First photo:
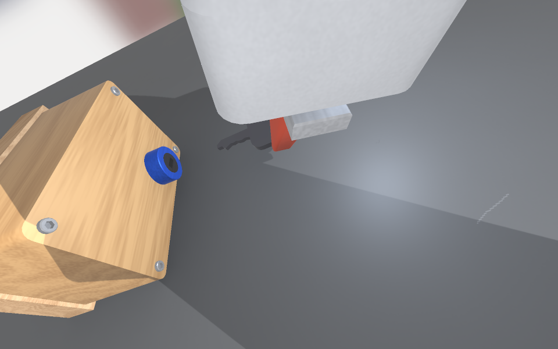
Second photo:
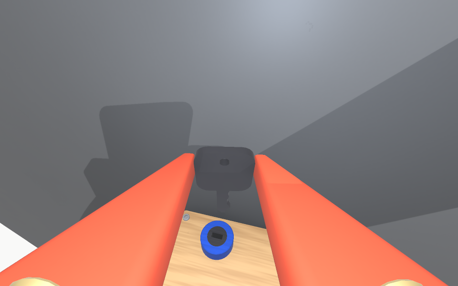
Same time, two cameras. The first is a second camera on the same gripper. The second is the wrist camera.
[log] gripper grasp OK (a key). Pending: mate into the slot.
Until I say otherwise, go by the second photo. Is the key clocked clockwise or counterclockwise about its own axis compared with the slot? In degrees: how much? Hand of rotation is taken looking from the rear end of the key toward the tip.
13° counterclockwise
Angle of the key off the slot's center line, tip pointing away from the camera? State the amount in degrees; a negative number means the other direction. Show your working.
If it were straight, the key would be seen about 31° from end-on
It's seen about 29° from end-on
Its rear end leans 31 - 29 = 2° towards the camera, so its tip points away from the camera
Answer: 2
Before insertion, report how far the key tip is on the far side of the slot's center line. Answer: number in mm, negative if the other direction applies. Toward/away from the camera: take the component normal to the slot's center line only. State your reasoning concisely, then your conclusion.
The second photo: tip at [223, 209], slot at [217, 235]
The first photo: tip at [218, 147], slot at [171, 162]
Let g be the gap along the axis, d the offset away from the second photo's camera, and s the offset to the right in the second photo
s ≈ 3.8 mm
In the second photo it looks 12.0 mm out along the axis: 0.41 g + 0.91 d - 0.03 s = 12.0
In the first photo it looks 25.7 mm out along the axis: 0.87 g + 0.4 d - 0.3 s = 25.7
Solving: g = 31.2 mm, d = -0.7 mm
Answer: -0.7
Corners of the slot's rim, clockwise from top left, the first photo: [169, 157], [173, 160], [172, 168], [168, 165]
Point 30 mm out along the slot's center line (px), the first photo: [215, 144]
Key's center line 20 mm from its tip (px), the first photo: [249, 134]
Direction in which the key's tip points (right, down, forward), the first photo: [-0.92, 0.36, 0.17]
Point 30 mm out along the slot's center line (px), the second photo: [216, 210]
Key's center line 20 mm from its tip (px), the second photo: [223, 187]
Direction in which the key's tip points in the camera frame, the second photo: [-0.03, 0.75, 0.66]
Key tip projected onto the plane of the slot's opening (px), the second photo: [223, 237]
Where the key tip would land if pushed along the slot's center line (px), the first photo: [170, 167]
